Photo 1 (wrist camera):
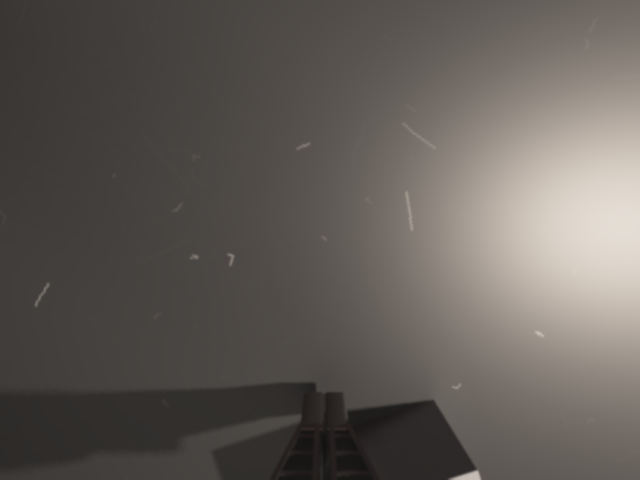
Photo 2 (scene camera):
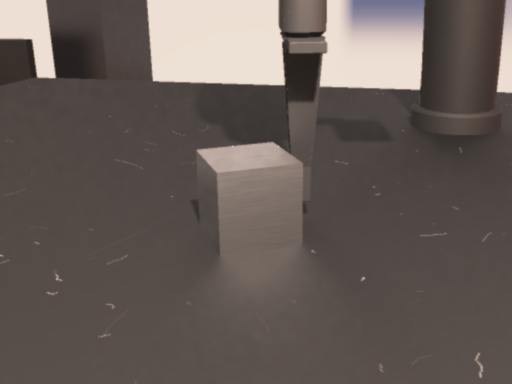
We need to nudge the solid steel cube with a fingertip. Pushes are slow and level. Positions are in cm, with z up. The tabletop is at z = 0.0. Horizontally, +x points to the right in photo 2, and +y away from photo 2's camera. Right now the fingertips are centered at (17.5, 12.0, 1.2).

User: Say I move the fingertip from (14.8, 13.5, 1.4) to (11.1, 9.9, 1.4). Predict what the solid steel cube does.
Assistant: It slides, and turns counterclockwise by about 20° (seen from above).
